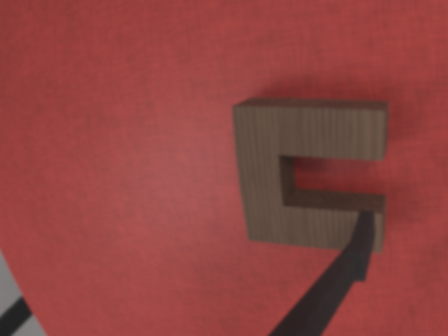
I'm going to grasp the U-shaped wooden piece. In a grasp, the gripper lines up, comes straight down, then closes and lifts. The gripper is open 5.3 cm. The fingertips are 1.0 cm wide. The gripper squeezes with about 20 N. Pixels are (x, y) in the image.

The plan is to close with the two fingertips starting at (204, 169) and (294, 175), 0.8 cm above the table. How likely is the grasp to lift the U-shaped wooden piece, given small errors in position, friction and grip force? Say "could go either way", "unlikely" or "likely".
likely
